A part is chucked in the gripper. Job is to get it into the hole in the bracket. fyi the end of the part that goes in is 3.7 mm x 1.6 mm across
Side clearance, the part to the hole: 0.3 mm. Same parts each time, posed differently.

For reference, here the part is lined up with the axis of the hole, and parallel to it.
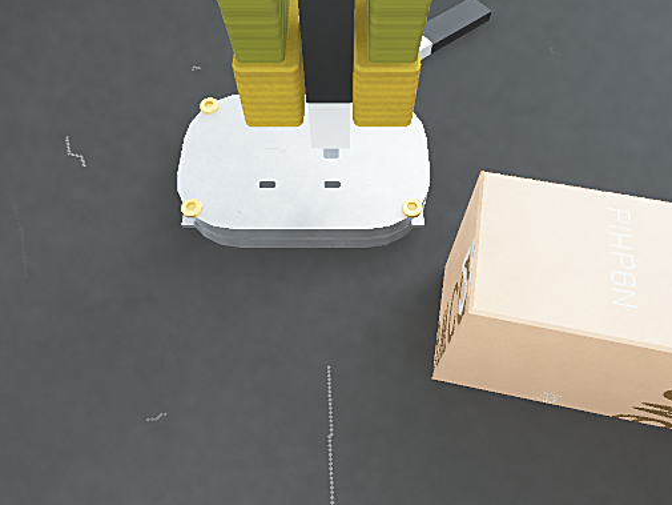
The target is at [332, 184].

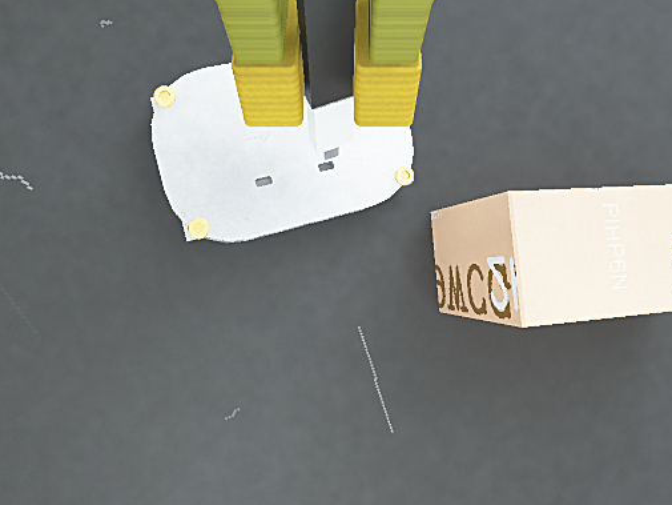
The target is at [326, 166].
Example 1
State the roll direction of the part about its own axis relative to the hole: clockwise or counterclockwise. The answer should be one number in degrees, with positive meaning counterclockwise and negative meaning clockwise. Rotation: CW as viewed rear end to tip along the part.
5
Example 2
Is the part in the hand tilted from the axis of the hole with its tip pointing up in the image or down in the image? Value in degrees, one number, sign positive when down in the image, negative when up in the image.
25
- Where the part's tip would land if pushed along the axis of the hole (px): [321, 165]

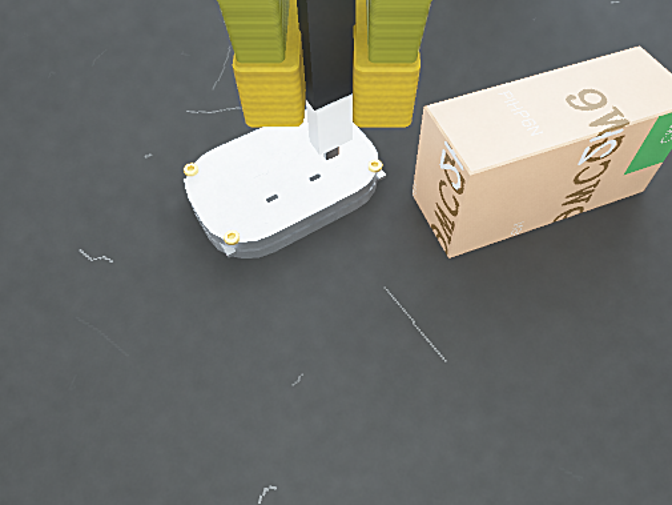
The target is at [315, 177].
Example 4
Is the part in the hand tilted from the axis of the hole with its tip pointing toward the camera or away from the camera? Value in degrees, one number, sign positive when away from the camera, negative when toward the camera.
5
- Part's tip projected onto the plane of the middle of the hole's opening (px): [337, 260]

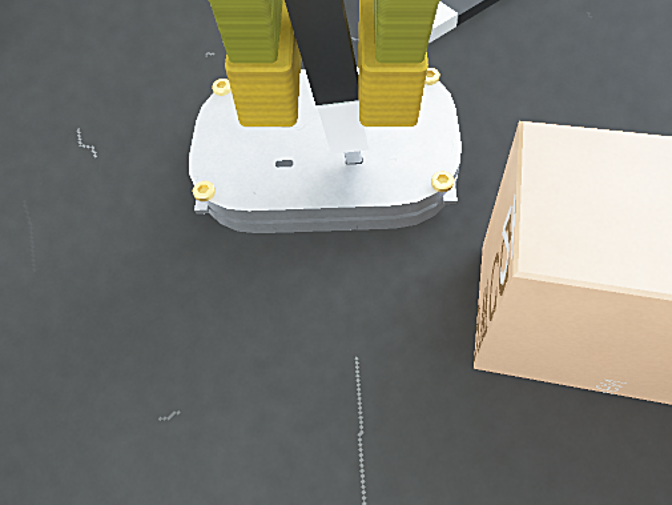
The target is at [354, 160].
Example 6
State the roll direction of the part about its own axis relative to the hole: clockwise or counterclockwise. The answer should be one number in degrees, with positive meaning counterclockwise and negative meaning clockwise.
0
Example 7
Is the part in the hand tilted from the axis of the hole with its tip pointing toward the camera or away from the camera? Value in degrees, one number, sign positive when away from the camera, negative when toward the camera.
-3
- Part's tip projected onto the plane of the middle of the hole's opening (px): [354, 161]

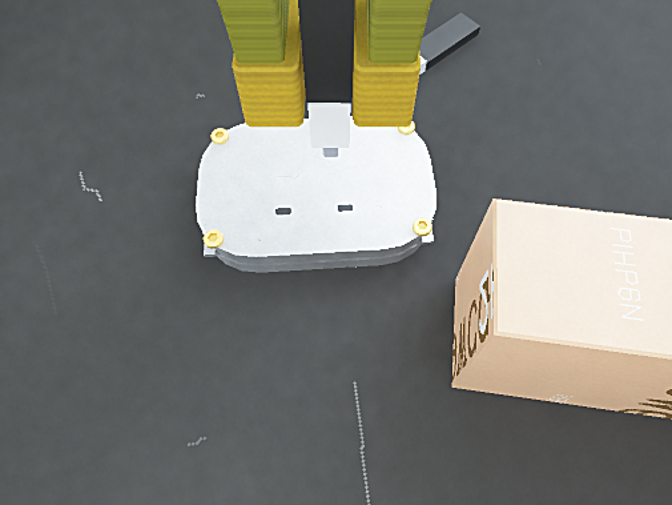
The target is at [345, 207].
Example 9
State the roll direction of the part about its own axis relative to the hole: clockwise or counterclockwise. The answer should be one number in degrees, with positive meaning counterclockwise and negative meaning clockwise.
-4
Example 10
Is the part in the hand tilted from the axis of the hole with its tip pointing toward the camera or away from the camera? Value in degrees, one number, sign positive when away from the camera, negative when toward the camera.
0
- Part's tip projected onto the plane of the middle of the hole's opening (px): [332, 201]

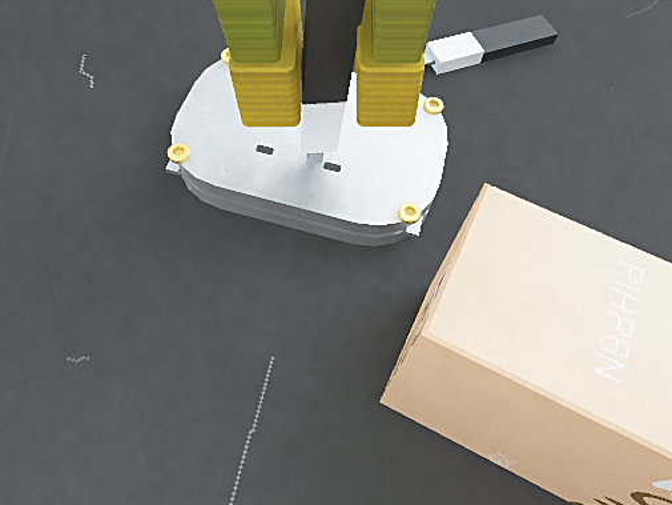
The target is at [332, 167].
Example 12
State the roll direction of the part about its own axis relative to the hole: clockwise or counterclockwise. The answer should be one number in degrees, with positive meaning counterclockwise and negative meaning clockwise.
27
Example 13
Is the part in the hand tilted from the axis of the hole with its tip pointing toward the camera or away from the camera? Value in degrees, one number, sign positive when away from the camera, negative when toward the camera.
-4
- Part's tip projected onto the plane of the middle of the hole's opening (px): [314, 162]

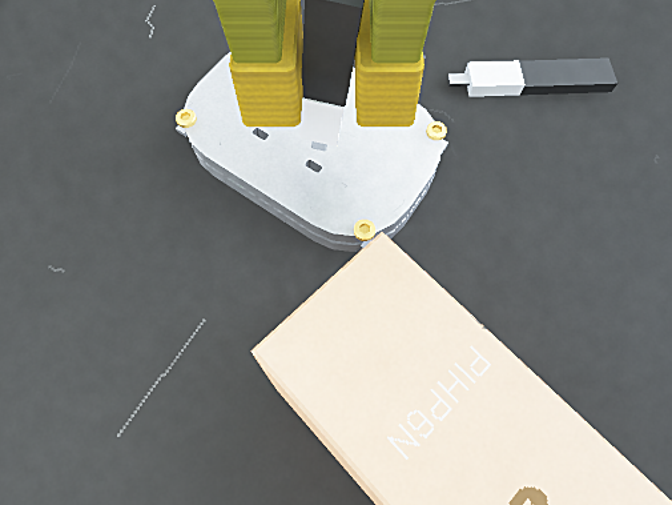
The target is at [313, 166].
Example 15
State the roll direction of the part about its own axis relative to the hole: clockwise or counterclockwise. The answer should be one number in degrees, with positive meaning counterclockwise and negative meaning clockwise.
23
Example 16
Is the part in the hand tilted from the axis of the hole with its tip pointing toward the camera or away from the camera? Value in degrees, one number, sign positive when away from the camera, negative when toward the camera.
1
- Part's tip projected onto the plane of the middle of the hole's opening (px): [319, 159]
